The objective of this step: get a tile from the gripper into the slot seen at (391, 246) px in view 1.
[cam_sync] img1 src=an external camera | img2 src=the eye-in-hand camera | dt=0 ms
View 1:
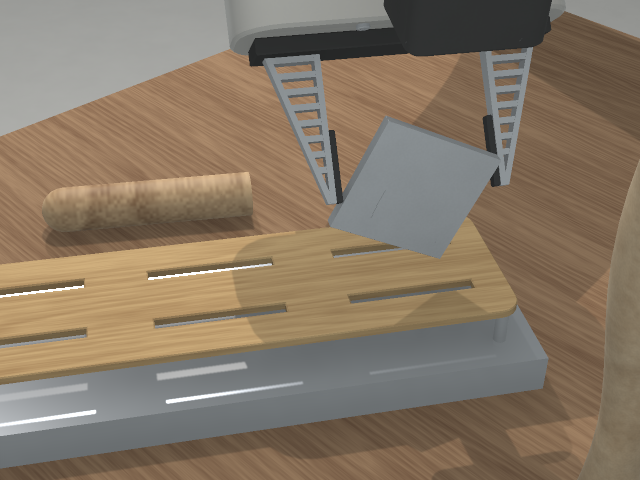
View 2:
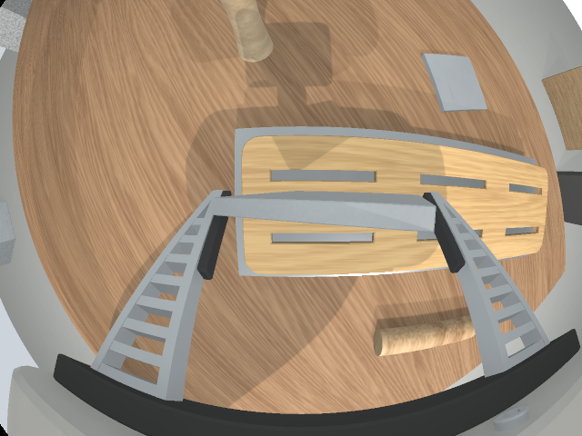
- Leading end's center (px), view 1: (384, 240)
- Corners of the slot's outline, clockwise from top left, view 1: (331, 249), (447, 236), (451, 243), (334, 257)
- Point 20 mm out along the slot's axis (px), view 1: (394, 204)
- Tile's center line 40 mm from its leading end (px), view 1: (437, 151)
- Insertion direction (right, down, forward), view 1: [-0.01, 0.81, 0.58]
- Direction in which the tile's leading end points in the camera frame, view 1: [-0.43, 0.78, 0.45]
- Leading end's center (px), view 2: (354, 197)
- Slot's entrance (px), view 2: (323, 238)
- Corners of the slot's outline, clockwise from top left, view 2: (271, 233), (374, 232), (373, 242), (271, 243)
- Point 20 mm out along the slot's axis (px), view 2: (329, 250)
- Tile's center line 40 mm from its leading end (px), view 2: (312, 208)
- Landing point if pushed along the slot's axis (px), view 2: (344, 195)
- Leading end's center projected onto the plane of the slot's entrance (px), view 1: (382, 279)
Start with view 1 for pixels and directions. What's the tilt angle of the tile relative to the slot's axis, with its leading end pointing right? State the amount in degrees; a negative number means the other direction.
-24
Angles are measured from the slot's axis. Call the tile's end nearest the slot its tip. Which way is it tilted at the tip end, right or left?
left
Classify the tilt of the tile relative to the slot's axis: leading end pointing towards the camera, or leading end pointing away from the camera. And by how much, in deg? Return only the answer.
Towards, 8°
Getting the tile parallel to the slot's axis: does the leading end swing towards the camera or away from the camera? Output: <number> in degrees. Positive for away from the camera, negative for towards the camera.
8
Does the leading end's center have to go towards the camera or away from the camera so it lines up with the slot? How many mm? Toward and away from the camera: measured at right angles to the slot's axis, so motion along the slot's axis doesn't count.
Away, 22 mm
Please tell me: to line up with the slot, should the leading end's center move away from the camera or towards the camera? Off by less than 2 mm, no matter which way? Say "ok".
Away
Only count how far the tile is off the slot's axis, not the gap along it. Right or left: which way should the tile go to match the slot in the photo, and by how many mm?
Right, 3 mm
